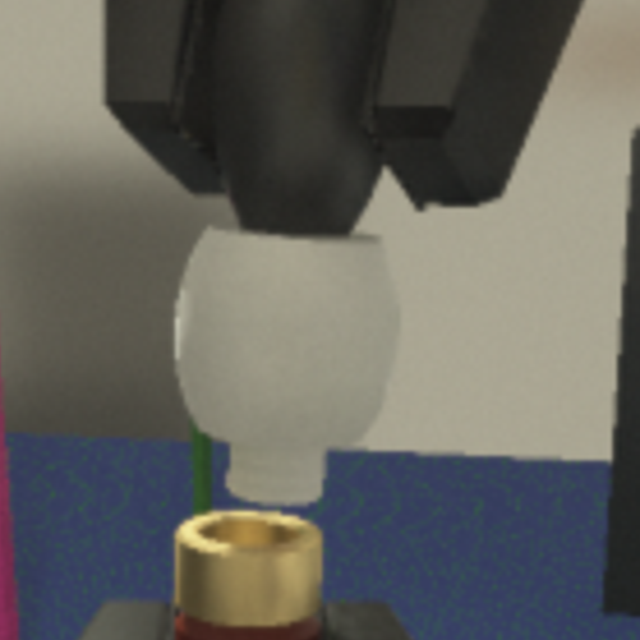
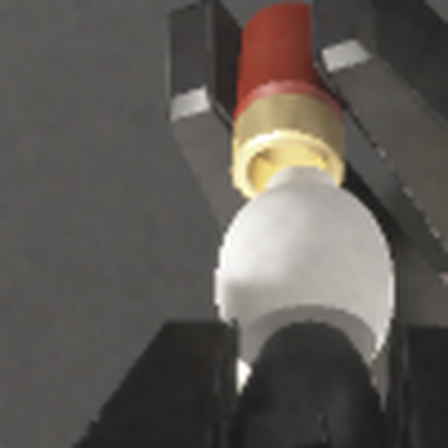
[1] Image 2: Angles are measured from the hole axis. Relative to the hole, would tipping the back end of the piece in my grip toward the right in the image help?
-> No

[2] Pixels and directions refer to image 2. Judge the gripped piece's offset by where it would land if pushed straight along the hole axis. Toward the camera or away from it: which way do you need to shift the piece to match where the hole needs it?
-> Away

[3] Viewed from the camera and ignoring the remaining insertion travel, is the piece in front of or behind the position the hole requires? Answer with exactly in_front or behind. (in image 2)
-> in_front

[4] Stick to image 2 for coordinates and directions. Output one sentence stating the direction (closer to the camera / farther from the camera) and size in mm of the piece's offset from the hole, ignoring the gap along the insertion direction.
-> The piece is 1.3 mm closer to the camera.

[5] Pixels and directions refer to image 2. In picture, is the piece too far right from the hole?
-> Yes

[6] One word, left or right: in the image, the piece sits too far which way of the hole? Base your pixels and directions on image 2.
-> right

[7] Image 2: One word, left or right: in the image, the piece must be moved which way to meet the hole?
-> left
